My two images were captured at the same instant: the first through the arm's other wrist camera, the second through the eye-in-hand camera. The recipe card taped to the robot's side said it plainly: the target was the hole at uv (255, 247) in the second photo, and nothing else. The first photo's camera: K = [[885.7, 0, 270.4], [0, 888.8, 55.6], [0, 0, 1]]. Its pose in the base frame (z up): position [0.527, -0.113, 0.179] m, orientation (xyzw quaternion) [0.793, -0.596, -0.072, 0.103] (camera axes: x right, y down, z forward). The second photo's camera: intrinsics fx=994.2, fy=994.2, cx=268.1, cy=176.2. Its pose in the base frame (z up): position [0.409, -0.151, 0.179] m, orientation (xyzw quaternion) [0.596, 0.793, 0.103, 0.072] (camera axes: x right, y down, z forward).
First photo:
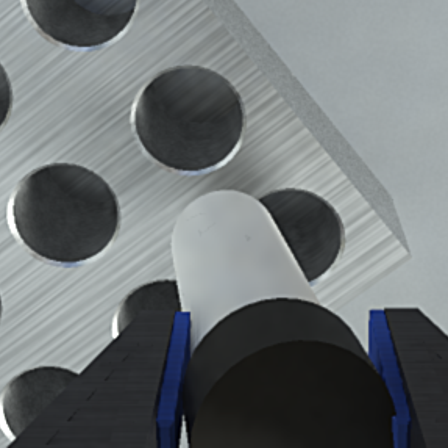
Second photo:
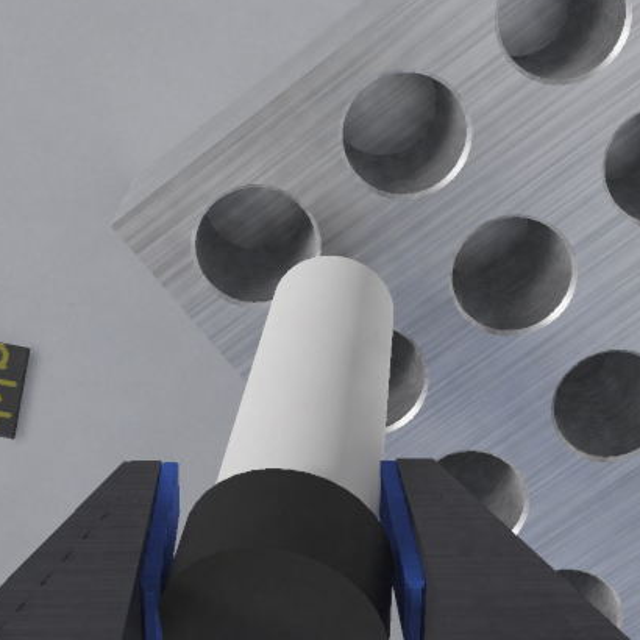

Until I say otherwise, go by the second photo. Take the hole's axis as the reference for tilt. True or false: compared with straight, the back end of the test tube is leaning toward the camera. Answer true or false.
false
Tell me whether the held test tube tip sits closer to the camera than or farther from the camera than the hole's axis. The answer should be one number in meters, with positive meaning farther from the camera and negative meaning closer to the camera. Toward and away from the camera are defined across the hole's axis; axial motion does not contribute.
0.0068
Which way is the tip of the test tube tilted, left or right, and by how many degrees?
Right, 10 degrees
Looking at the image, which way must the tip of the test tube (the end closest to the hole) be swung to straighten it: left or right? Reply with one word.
left
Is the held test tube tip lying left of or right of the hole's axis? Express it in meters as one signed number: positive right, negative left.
0.0110
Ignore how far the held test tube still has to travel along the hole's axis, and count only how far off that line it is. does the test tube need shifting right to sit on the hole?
no
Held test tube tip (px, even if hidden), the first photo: (223, 239)
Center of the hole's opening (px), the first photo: (289, 240)
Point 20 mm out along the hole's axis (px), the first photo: (293, 295)
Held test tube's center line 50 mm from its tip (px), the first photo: (274, 380)
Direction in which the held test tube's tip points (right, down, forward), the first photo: [-0.17, -0.12, 0.98]
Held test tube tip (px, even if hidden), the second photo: (333, 306)
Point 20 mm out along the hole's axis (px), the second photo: (255, 292)
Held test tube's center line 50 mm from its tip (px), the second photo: (288, 542)
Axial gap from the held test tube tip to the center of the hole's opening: 0.0112 m
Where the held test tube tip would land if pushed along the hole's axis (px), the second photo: (328, 280)
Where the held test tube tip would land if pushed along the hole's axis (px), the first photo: (226, 212)
